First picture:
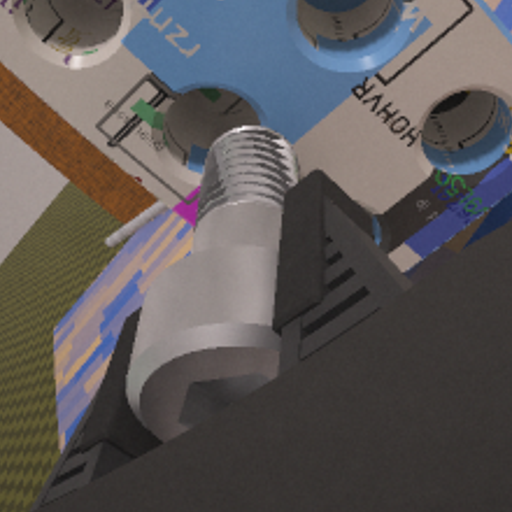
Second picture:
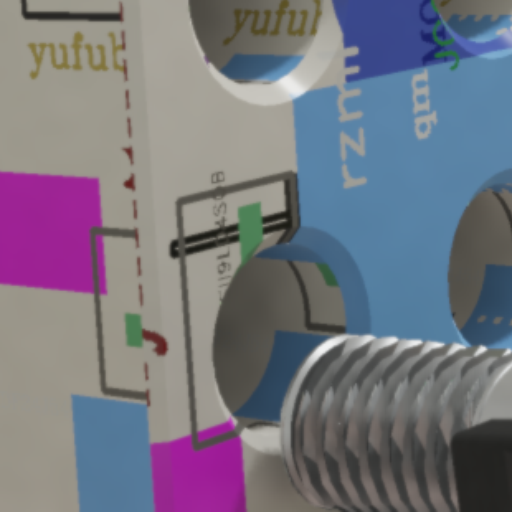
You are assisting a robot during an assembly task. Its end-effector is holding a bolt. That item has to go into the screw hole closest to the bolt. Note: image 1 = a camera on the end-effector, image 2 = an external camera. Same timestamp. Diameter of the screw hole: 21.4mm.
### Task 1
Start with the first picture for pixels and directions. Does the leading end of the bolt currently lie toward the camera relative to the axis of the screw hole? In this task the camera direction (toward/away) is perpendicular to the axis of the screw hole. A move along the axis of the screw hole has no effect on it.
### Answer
No

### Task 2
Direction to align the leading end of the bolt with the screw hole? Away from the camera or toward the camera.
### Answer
Toward

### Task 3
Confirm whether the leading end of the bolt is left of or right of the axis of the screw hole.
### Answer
Right

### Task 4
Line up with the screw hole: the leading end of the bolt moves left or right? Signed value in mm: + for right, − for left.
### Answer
-9

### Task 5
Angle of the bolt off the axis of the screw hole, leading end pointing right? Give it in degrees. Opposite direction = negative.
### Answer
0.0

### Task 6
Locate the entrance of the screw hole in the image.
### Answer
x=210, y=137

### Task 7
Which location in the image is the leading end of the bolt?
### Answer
x=252, y=164

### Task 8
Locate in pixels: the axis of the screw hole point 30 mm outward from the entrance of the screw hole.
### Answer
x=196, y=221

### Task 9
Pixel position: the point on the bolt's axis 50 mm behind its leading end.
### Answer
x=244, y=339

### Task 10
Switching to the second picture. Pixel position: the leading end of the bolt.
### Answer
x=336, y=420

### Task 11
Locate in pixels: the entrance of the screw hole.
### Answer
x=294, y=340

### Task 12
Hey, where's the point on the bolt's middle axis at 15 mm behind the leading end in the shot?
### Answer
x=438, y=434

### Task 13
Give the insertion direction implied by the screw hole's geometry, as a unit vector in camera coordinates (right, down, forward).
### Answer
[-0.83, 0.02, 0.56]

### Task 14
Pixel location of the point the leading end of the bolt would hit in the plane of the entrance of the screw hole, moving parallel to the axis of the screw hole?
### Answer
x=317, y=417

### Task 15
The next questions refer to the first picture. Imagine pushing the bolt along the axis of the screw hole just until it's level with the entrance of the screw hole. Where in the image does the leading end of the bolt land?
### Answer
x=252, y=157

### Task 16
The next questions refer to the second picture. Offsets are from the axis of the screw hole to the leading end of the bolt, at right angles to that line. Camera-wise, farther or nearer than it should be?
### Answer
Farther
